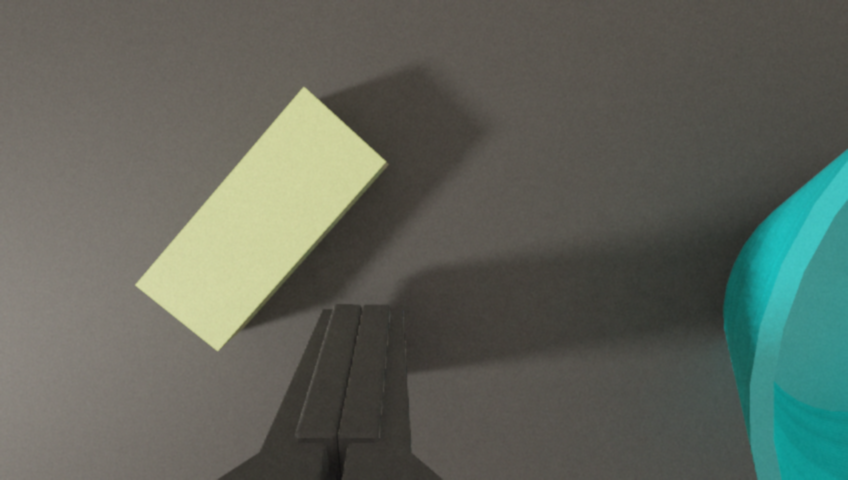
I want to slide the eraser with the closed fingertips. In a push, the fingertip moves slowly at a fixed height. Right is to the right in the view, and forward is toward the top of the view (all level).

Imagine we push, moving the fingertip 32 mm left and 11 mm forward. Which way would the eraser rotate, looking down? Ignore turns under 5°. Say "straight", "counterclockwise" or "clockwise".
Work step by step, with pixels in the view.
The push goes from [364, 345] to [212, 296].
In the view, it goes mostly left.
The center of mass is at [268, 221].
The push's line passes below the center of mass.
Pushing left, below the center of mass, turns it clockwise.
Answer: clockwise
